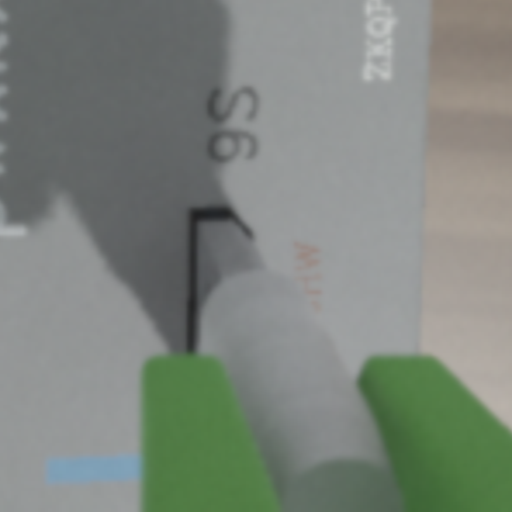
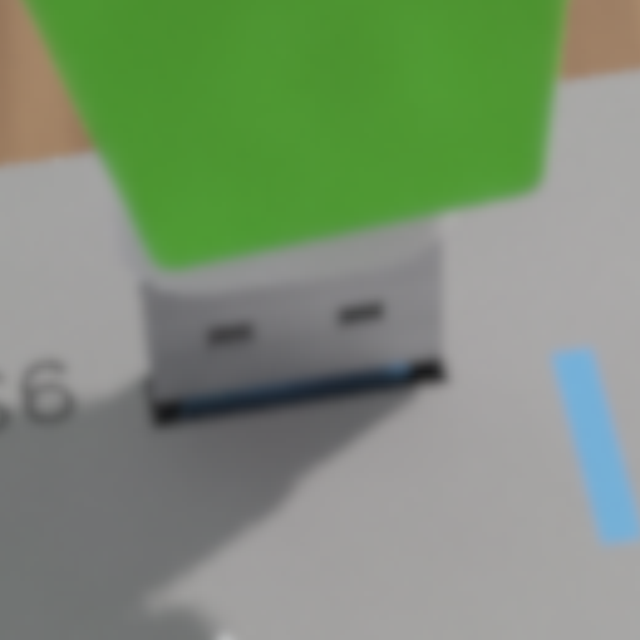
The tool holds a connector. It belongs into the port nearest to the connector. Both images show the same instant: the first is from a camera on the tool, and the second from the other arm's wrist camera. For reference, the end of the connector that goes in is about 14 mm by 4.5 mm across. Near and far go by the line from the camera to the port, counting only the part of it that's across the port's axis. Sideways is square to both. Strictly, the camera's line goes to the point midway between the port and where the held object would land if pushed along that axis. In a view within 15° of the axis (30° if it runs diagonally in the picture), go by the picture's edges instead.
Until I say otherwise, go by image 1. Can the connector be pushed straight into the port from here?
Yes. It's lined up and straight, so push it straight in.
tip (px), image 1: [225, 308]
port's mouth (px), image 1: [220, 297]
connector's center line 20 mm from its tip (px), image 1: [297, 477]
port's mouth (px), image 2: [292, 365]
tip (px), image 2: [291, 345]
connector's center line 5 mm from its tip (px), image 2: [287, 276]
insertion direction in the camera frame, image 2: [0.02, 0.48, 0.88]
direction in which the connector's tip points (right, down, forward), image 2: [0.02, 0.48, 0.88]
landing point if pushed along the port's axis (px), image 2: [292, 365]
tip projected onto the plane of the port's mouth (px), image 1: [220, 297]
